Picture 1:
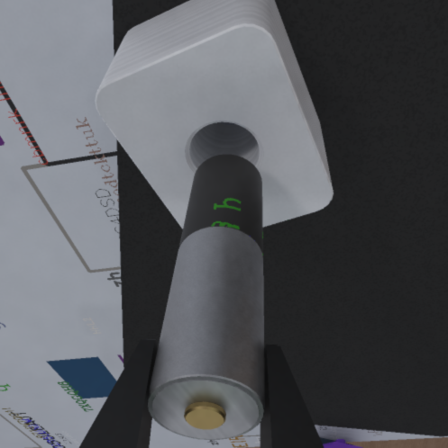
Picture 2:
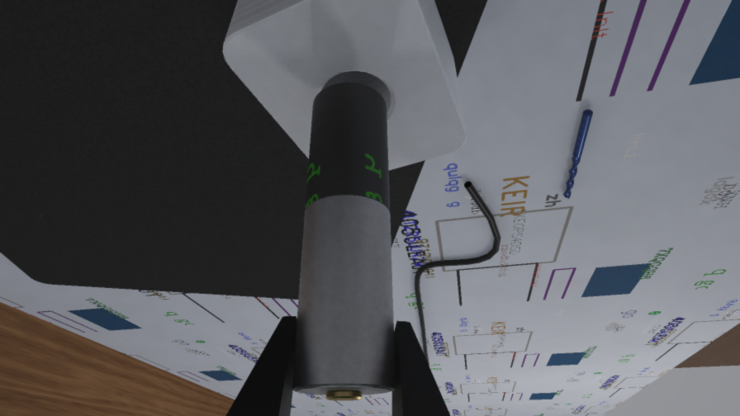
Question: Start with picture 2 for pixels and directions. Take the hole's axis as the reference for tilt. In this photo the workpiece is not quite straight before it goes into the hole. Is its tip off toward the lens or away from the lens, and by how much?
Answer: Toward the lens, 6°
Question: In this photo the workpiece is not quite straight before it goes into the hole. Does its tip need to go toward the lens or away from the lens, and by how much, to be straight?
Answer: Away from the lens, 6°
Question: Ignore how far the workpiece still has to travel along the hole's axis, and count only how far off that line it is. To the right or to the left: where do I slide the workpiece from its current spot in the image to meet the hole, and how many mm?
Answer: To the right, 1 mm
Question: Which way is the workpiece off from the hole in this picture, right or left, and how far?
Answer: Left, 1 mm
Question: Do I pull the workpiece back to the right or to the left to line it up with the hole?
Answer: right
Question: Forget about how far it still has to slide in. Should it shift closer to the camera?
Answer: No
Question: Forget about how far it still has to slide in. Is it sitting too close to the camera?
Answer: Yes
